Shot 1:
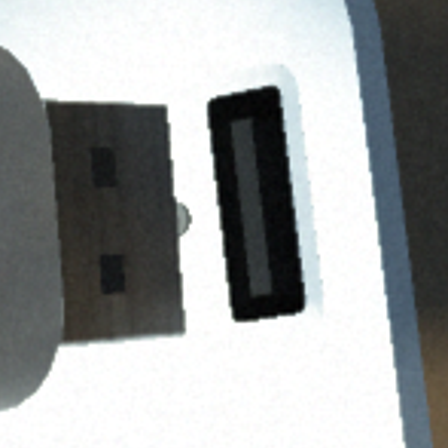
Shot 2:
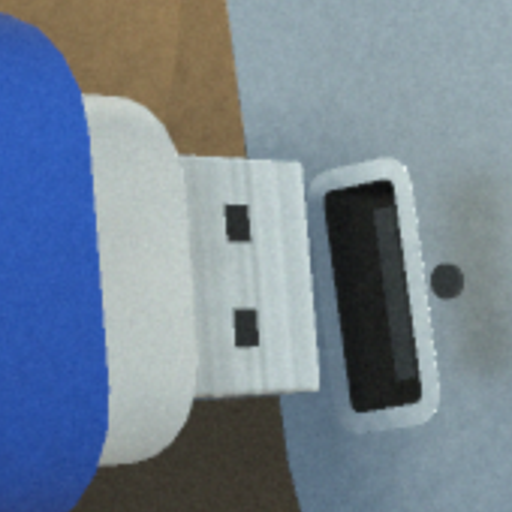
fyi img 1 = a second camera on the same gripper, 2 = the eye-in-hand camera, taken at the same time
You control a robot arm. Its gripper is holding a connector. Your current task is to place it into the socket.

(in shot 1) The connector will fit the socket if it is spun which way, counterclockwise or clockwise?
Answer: counterclockwise

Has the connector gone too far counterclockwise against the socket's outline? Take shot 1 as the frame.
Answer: No

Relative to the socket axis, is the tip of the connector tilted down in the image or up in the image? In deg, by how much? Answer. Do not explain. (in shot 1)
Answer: 1 degree up

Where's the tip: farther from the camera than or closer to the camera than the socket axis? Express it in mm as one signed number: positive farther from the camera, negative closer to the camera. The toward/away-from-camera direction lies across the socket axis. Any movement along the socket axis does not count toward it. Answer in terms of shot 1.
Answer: 1

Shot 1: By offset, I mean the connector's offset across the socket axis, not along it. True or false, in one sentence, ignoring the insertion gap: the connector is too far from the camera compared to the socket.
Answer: True, it is too far from the camera.

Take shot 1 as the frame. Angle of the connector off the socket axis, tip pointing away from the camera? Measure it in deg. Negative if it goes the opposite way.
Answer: -1
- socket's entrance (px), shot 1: (255, 204)
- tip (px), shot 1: (146, 223)
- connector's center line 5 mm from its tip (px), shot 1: (81, 224)
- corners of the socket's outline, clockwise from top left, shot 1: (204, 98), (280, 82), (308, 313), (231, 325)
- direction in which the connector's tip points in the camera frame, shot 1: [0.44, 0.00, 0.90]
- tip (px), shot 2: (279, 280)
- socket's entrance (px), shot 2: (372, 296)
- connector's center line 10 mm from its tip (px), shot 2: (147, 280)
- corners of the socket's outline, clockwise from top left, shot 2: (322, 192), (393, 176), (424, 402), (352, 414)
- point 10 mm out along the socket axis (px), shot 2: (250, 300)
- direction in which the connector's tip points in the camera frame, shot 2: [0.44, 0.00, 0.90]
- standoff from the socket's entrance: 9 mm
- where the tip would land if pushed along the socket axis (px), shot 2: (383, 277)
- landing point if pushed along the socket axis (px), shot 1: (244, 223)

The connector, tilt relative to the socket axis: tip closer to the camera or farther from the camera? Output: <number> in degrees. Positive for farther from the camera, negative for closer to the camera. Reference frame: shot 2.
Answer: 1
